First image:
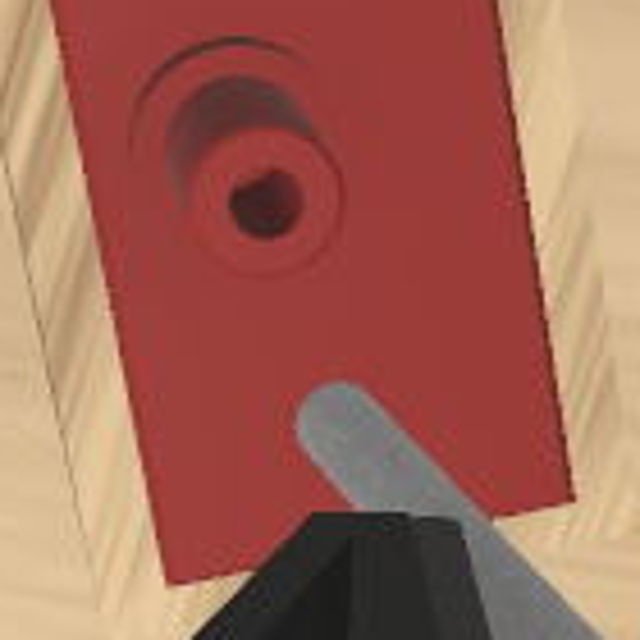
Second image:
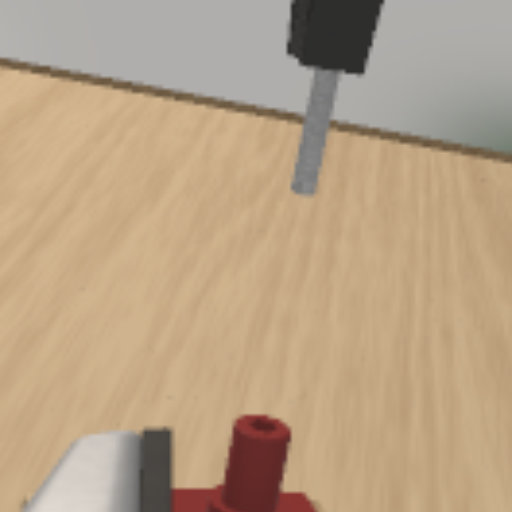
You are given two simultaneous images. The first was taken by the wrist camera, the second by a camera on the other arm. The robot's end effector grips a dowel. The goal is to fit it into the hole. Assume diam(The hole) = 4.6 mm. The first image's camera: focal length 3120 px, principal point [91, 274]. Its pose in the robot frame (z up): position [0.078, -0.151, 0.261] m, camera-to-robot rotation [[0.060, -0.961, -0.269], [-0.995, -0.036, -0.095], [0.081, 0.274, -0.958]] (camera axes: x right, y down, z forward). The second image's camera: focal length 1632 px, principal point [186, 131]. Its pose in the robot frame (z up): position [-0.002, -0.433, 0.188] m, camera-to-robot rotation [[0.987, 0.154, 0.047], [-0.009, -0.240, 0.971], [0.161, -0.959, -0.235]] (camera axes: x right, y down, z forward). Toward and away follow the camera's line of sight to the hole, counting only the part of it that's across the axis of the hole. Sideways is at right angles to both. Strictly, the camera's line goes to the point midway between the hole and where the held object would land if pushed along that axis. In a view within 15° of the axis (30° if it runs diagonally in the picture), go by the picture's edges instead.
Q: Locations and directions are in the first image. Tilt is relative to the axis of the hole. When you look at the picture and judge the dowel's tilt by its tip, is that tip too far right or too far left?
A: The tip is too far left.
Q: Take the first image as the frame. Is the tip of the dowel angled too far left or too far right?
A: Too far left
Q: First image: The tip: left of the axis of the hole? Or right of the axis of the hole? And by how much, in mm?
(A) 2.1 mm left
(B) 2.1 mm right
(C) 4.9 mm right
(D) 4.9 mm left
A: A
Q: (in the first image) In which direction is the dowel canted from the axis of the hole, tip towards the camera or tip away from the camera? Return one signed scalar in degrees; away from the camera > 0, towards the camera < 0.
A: -4
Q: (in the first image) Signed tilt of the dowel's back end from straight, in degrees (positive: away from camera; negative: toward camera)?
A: +4°
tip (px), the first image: [336, 421]
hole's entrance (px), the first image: [266, 203]
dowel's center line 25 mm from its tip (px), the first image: [514, 618]
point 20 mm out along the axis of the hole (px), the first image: [315, 294]
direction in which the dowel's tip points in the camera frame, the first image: [-0.22, -0.28, 0.94]
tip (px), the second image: [303, 190]
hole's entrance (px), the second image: [263, 425]
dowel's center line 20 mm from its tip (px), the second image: [326, 76]
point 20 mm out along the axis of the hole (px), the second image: [284, 314]
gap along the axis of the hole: 40.9 mm
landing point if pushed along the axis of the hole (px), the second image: [260, 420]
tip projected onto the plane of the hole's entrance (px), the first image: [231, 208]
